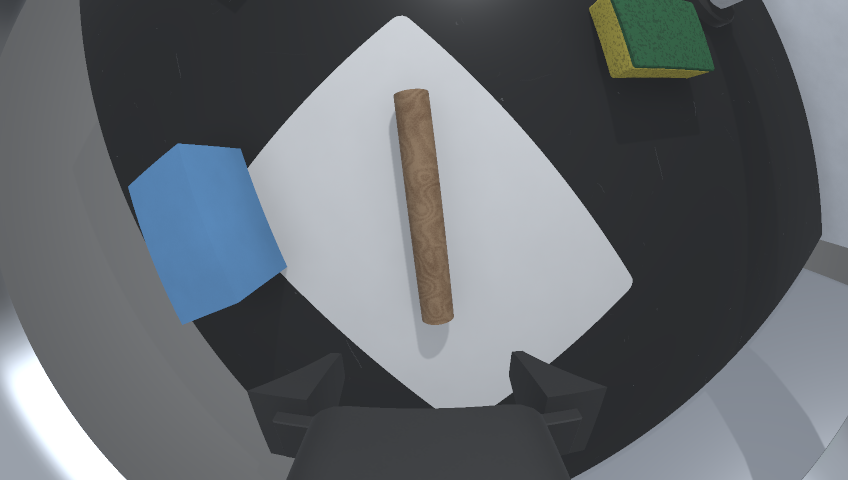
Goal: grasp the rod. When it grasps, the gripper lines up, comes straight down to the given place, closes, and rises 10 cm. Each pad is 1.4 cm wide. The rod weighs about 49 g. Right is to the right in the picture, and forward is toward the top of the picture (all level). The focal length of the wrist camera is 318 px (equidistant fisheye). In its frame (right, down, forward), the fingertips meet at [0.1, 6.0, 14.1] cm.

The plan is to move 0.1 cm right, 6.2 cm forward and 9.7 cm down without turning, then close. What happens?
It's held firmly, and lifts cleanly.

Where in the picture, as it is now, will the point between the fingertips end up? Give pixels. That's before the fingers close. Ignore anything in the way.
[428, 210]

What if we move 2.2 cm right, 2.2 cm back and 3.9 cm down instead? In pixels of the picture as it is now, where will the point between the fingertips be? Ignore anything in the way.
[462, 360]

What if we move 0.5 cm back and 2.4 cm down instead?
[426, 349]

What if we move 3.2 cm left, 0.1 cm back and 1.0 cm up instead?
[356, 378]

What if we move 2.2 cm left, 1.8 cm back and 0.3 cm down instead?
[382, 391]

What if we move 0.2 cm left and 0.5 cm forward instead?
[422, 358]

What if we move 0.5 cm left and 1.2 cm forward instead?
[415, 345]

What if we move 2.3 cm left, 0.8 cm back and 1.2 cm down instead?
[381, 365]

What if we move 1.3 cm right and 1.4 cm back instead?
[454, 389]
